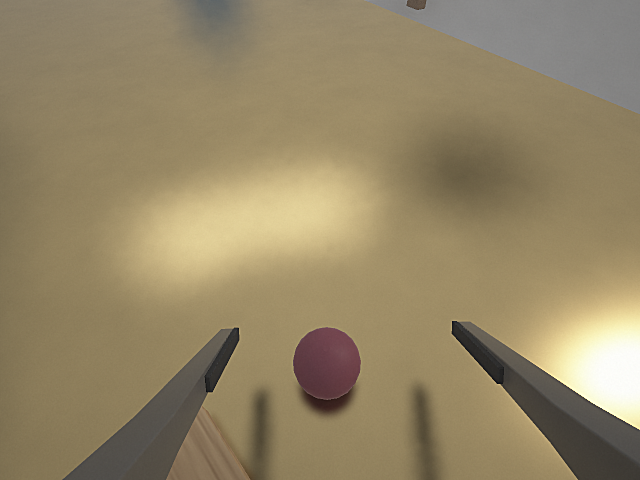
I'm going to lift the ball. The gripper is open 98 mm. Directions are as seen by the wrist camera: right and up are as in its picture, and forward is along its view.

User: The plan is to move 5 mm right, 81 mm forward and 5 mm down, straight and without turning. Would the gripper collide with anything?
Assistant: Yes
